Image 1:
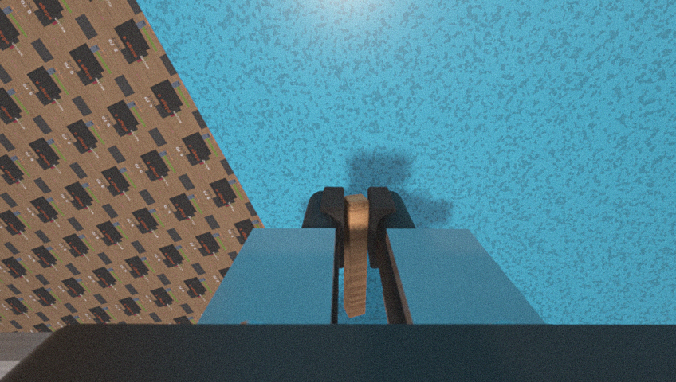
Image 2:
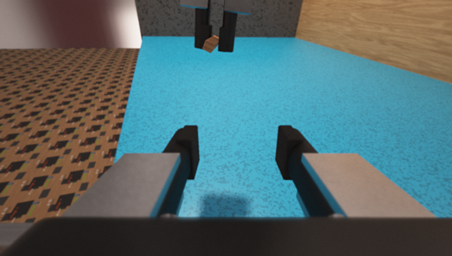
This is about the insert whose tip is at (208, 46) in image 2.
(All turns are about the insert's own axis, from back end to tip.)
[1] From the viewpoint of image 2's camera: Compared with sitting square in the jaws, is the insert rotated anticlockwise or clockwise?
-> Clockwise
